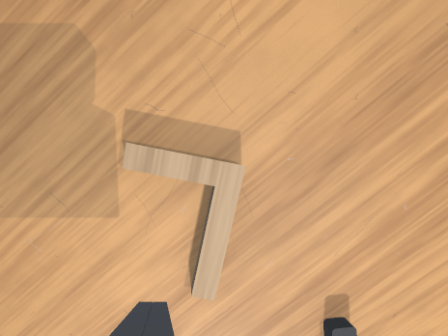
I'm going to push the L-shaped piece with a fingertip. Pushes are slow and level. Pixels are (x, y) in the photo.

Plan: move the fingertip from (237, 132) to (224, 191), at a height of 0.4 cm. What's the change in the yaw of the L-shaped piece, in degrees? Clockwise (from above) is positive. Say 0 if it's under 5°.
16
